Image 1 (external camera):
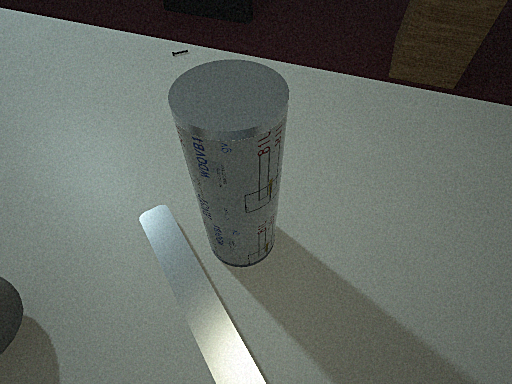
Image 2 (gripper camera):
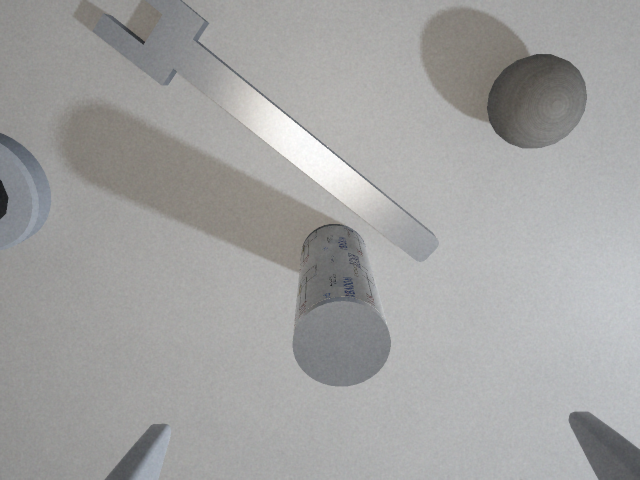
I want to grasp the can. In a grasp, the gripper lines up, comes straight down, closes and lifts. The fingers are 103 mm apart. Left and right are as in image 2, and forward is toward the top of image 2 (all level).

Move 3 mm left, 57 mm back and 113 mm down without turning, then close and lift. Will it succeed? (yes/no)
no
